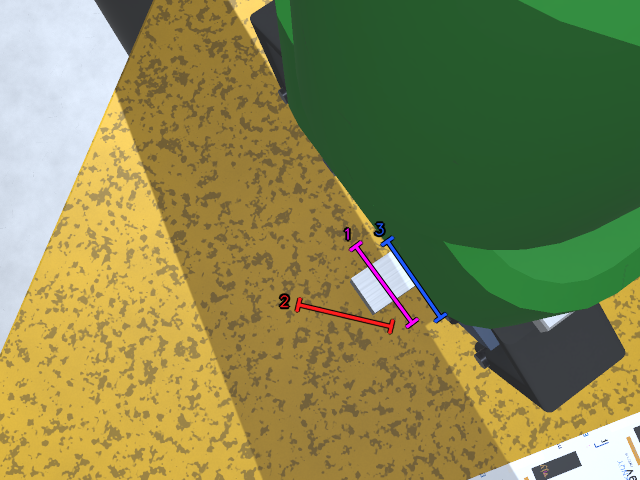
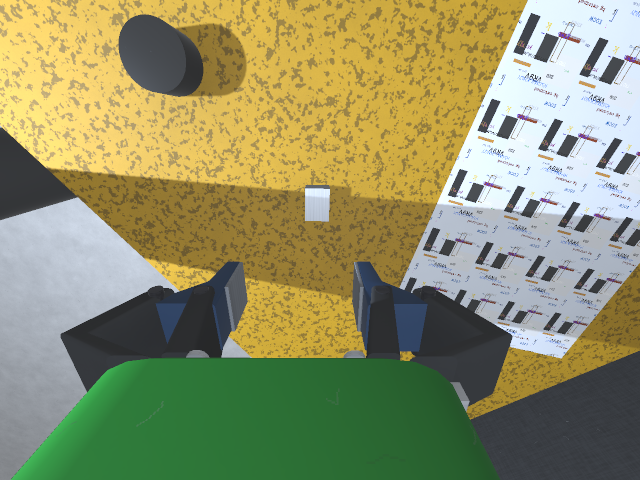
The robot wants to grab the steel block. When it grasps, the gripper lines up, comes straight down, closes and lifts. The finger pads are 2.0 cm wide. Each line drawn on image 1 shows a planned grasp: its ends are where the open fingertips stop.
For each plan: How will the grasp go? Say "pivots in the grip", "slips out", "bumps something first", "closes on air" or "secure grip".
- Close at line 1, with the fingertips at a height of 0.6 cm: secure grip
